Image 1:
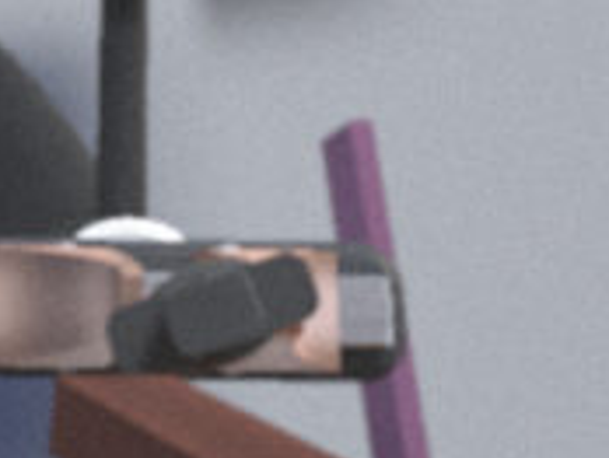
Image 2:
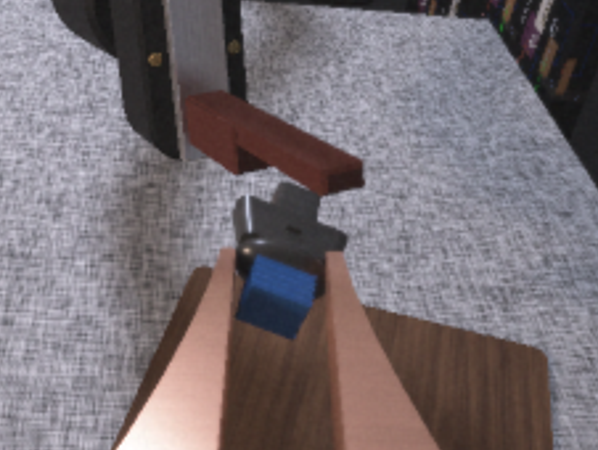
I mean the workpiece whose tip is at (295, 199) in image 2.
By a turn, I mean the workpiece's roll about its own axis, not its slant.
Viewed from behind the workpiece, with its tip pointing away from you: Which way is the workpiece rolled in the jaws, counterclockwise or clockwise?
Clockwise
